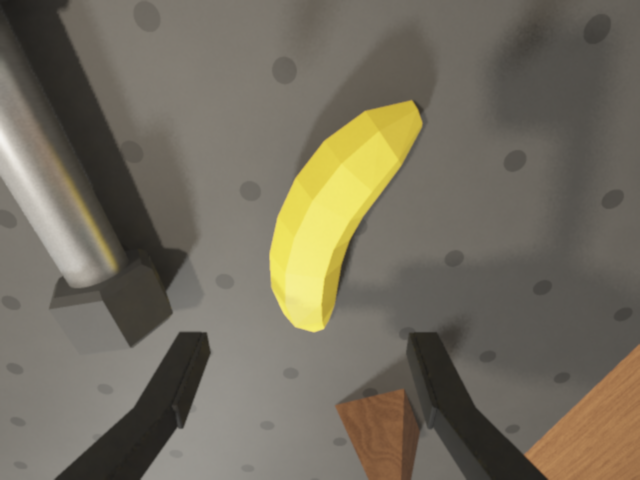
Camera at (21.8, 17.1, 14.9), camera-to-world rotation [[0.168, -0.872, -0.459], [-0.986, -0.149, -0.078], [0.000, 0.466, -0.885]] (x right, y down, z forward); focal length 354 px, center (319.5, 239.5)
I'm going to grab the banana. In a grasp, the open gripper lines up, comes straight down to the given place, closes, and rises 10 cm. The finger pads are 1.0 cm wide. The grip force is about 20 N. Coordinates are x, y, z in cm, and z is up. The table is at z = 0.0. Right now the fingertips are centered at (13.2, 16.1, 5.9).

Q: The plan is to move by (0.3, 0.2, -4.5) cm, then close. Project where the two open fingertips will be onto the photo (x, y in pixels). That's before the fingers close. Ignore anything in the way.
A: (233, 264) and (383, 264)

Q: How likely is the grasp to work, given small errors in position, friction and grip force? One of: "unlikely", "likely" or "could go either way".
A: could go either way

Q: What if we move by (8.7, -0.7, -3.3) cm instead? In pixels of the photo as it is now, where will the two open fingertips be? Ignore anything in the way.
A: (269, 61) and (485, 62)

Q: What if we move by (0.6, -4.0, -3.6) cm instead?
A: (326, 284) and (482, 284)

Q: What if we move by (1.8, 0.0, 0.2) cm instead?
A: (208, 304) and (424, 304)

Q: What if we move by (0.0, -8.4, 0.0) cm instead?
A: (446, 371) and (633, 372)
